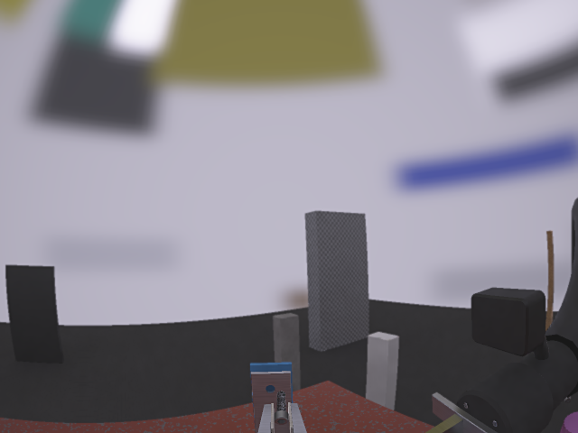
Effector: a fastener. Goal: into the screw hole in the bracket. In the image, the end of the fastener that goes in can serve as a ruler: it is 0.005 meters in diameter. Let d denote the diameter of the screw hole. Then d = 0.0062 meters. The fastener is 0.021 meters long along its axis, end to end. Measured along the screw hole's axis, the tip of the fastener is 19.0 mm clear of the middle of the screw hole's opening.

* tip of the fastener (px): (281,393)
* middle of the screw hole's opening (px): (270,389)
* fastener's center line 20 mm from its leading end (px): (281,420)
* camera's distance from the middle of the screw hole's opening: 19.5 cm
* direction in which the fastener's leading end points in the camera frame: [0.00, -0.26, 0.96]
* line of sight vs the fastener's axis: 49.3°
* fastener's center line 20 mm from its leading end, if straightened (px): (282,410)
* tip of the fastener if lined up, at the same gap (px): (270,402)
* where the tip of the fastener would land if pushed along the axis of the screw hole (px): (280,380)

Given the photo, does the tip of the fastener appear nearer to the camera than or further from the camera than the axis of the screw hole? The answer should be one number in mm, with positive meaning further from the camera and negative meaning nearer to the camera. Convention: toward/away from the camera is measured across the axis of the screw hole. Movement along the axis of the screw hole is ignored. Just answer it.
-6.6

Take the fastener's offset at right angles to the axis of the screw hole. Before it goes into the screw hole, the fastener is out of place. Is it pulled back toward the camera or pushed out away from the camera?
Pulled back

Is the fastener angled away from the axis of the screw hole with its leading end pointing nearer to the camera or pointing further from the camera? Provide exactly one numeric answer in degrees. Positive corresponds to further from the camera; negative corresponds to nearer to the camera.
-21.4

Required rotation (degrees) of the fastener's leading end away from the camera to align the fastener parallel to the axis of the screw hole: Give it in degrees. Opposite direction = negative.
21.4

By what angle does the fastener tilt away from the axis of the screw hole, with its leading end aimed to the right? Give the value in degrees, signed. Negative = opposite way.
1.0
